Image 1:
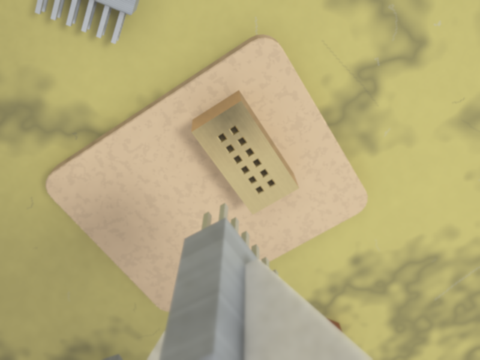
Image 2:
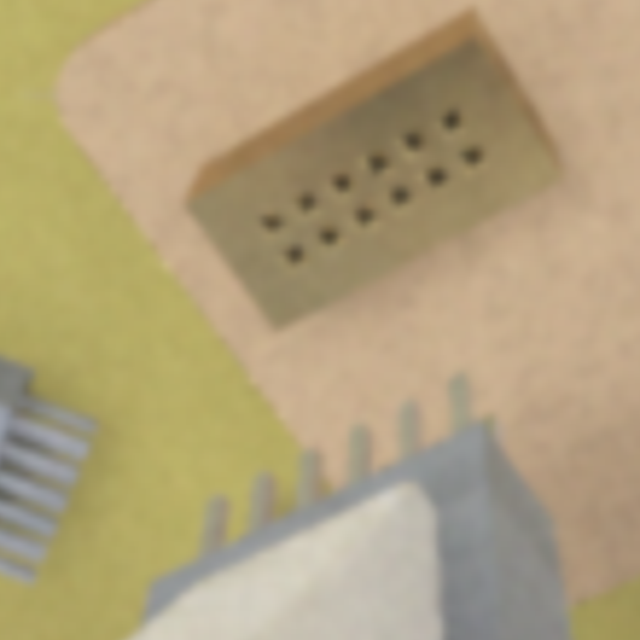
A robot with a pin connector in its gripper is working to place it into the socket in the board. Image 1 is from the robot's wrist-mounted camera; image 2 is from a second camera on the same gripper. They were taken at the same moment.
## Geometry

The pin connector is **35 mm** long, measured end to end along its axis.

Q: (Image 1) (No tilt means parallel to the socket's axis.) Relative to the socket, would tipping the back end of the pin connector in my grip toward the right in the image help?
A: Yes

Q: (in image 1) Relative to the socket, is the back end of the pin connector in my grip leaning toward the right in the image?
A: No

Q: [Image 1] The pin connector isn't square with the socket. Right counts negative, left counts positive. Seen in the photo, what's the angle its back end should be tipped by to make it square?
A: -5.0°

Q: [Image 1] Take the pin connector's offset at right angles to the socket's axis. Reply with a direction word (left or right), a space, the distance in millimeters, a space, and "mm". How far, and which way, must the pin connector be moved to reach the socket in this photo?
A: right 3.5 mm

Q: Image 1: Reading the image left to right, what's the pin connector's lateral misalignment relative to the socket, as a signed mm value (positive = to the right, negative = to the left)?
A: -3.5 mm

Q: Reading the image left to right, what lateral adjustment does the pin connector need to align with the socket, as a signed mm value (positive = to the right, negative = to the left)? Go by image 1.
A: +3.5 mm
